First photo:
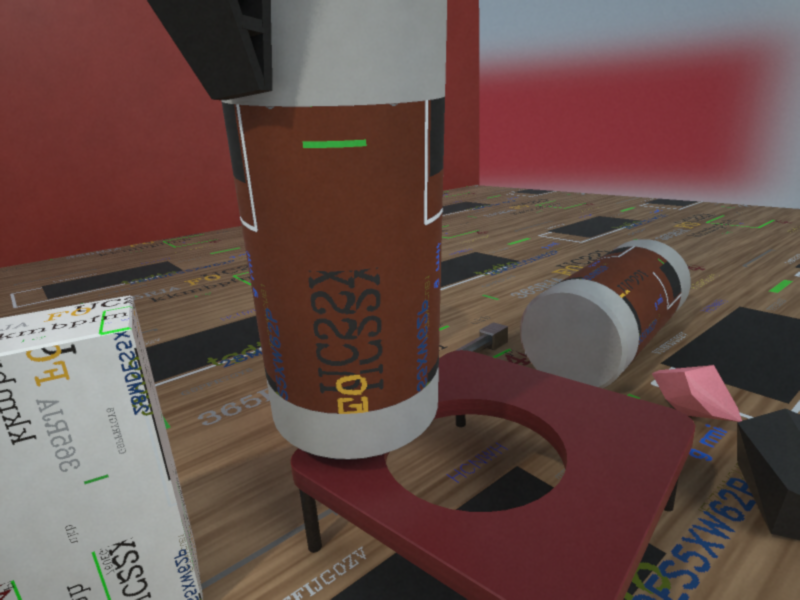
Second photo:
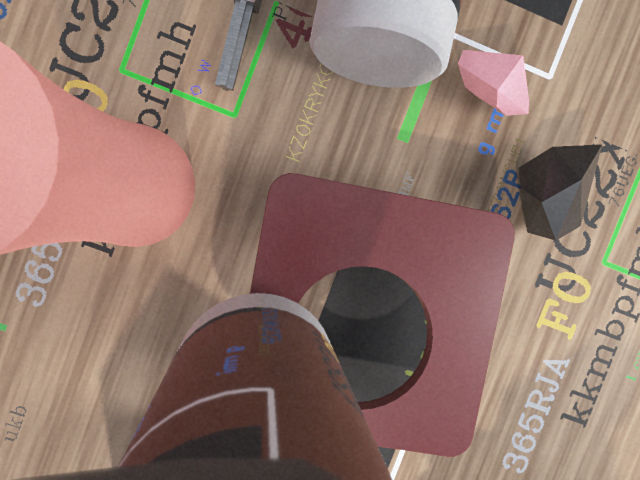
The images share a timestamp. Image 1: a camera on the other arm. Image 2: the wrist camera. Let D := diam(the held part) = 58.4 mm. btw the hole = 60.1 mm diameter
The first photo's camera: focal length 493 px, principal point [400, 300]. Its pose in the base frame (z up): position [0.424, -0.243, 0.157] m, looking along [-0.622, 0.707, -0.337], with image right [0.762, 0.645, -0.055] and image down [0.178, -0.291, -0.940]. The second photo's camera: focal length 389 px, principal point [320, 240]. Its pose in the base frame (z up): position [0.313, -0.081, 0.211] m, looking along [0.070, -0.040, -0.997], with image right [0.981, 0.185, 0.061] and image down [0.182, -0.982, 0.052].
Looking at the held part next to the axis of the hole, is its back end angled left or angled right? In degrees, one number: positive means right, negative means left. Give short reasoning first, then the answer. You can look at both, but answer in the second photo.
Leading end at [256, 366]
30 mm back along its center line: [256, 409]
If it were straight, that would be at [247, 403]
The difference has a component of 8.0 px right
At about 3.3 px/mm, that's 8.0 / 3.3 = 2.4 mm
Its back end leans asin(2.4 / 30) = 5° that way, so its leading end points left
Answer: 5
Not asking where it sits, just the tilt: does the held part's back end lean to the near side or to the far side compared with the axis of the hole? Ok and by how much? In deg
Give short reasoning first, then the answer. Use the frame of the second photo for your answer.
If it were straight, the held part would be seen about 21° from end-on
It's seen about 25° from end-on
Its back end leans 25 - 21 = 4° to the far side, so its leading end points to the near side
Answer: far side, 4°
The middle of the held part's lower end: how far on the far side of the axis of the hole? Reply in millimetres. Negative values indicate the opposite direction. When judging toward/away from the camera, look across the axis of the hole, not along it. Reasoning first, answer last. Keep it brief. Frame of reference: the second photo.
The second photo: leading end at [256, 366], hole at [361, 338]
The first photo: leading end at [356, 403], hole at [473, 445]
Let g be the gap along the axis, d the offset away from the second photo's camera, and s the offset to the right in the second photo
s ≈ -42.3 mm
In the second photo it looks -9.9 mm out along the axis: 0.34 g + 0.87 d + 0.36 s = -9.9
In the first photo it looks 13.0 mm out along the axis: 0.81 g - 0.57 d - 0.16 s = 13.0
Solving: g = 9.4 mm, d = 2.4 mm
Answer: 2.4
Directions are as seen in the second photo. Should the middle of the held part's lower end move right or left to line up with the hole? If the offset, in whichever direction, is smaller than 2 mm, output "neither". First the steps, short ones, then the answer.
Leading end at [256, 366], hole at [361, 338]
Gap along the axis ≈ 9.5 mm
Pushed straight in, it lands at [259, 357]
Its miss has a component of 103.6 px left
Scale that way ≈ 2.45 px/mm
Offset = 103.6 / 2.45 = 42.3 mm
Answer: right
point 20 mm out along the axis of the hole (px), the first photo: [472, 393]
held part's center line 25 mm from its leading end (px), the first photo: [352, 343]
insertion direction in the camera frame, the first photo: [0.06, 0.94, 0.34]
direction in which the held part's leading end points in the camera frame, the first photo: [0.01, 0.90, 0.44]
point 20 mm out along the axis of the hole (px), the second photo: [370, 355]
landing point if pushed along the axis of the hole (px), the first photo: [358, 426]
